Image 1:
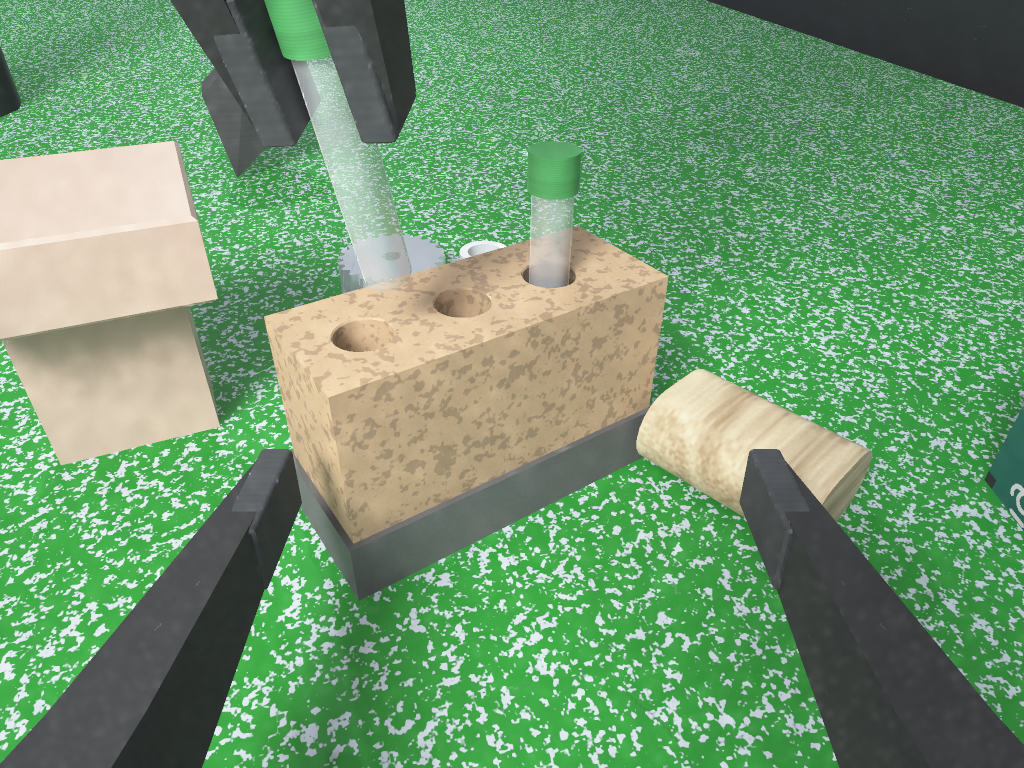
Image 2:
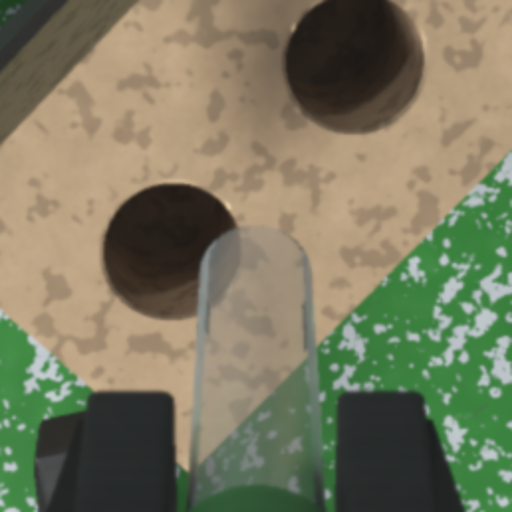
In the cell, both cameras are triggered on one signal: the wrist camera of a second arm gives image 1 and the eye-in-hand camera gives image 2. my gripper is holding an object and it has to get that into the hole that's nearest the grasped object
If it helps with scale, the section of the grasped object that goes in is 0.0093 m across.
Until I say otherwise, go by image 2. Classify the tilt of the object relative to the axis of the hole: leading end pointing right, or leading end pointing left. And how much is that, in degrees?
9° right
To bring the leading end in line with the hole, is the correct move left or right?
left
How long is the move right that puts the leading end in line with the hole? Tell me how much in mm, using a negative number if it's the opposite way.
-6
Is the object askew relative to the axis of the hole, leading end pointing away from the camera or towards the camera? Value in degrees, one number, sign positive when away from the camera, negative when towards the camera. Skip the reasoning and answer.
-7
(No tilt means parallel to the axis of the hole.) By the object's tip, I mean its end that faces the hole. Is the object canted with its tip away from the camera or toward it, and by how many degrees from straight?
Tip toward the camera, 7°
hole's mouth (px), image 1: (363, 334)
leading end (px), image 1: (389, 277)
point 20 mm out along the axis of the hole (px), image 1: (351, 242)
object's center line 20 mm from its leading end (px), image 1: (360, 183)
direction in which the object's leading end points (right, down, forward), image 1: [0.12, 0.72, 0.69]
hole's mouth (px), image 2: (172, 250)
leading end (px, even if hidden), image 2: (255, 271)
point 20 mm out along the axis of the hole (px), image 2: (190, 317)
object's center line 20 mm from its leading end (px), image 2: (255, 386)
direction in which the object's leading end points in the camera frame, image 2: [0.00, -0.40, 0.92]
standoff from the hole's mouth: 13 mm
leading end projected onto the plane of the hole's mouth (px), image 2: (240, 232)
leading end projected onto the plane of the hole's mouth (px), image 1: (394, 333)
